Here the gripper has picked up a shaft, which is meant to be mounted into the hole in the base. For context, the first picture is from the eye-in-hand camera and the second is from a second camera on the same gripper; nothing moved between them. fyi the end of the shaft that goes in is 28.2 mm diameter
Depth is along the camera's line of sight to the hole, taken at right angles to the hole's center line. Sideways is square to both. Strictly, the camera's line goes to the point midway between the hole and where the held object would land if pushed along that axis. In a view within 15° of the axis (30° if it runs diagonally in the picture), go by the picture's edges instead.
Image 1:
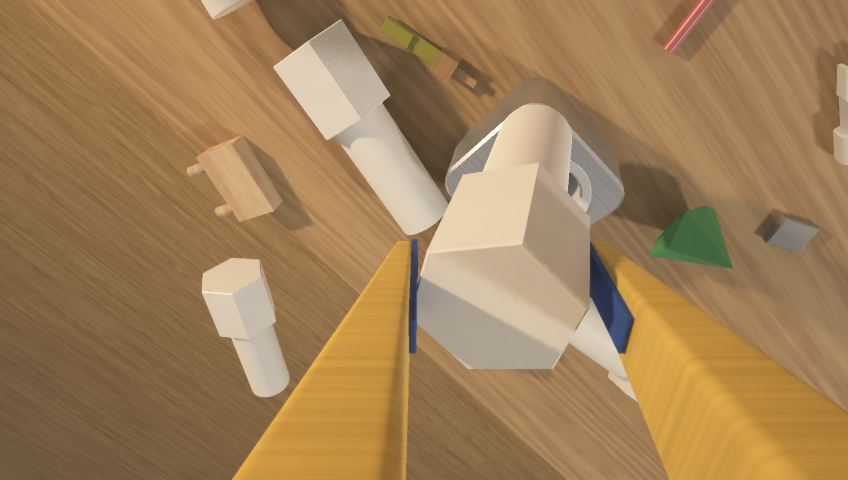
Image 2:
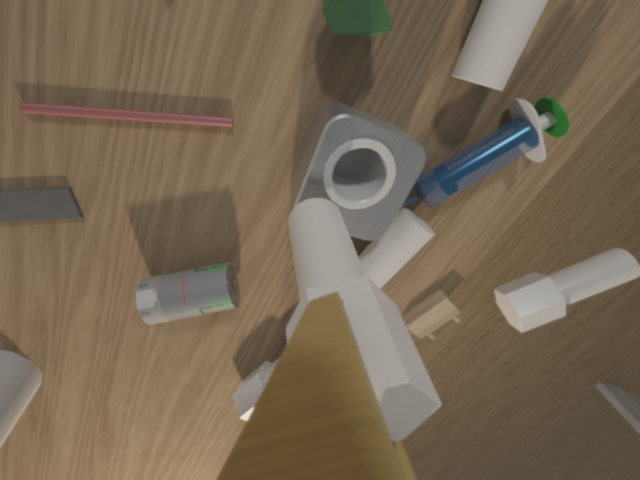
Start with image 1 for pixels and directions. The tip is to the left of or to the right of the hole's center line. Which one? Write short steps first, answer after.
Tip at (534, 139), hole at (544, 196)
Gap along the axis ≈ 12.8 mm
Pushed straight in, it lands at (534, 127)
Its miss has a component of 10.1 px to the left
Scale that way ≈ 2.4 px/mm
Offset = 10.1 / 2.4 = 4.2 mm
So: left
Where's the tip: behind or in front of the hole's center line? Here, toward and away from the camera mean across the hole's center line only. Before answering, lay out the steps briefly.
Image 1: tip at (534, 139), hole at (544, 196)
Image 2: tip at (314, 221), hole at (360, 176)
Let g be the gap along the axis, d the offset away from image 1's camera, and s the offset to the right in image 1
s ≈ -4.2 mm
In image 1 it looks -22.0 mm out along the axis: 0.48 g + 0.88 d + 0.02 s = -22.0
In image 2 it looks -32.3 mm across the axis (right is positive): 0.99 d + 0.1 s = -32.3
Solving: g = 13.4 mm, d = -32.2 mm
So: in front
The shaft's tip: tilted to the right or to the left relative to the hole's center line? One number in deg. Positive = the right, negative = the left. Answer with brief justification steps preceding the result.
Tip at (534, 139)
50 mm back along its center line: (519, 201)
If it were straight, that would be at (532, 202)
The difference has a component of 13.1 px to the left
At about 3.3 px/mm, that's 13.1 / 3.3 = 4.0 mm
Its back end leans asin(4.0 / 50) = 5° that way, so its tip points to the right
So: 5
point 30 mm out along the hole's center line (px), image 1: (544, 232)
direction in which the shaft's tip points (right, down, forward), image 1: [0.27, -0.55, 0.79]
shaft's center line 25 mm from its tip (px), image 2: (323, 250)
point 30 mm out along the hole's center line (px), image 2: (375, 200)
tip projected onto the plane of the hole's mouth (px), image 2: (312, 210)
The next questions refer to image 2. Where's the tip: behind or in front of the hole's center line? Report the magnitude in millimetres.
behind, 7.2 mm
